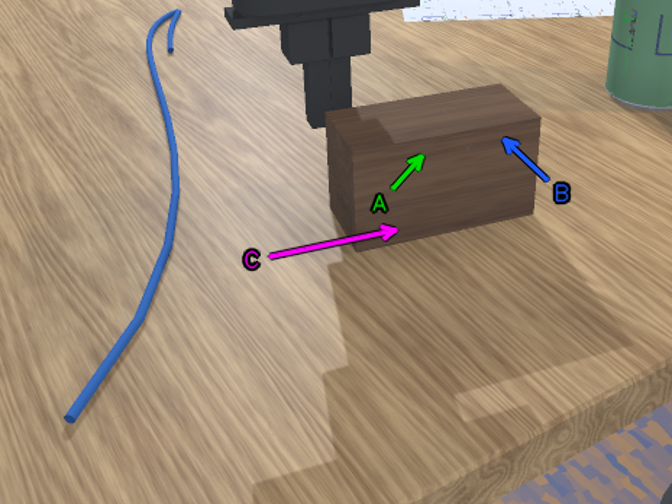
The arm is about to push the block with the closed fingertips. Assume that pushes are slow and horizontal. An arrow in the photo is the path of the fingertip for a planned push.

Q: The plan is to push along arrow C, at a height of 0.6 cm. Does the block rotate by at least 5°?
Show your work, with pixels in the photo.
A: The push goes from (271, 256) to (394, 230).
In the photo, it goes mostly right.
The center of mass is at (431, 164). Projected to the push's height, it's at (431, 202).
The push's line passes below the center of mass.
Pushing right, below the center of mass, turns it counterclockwise.
Answer: Yes
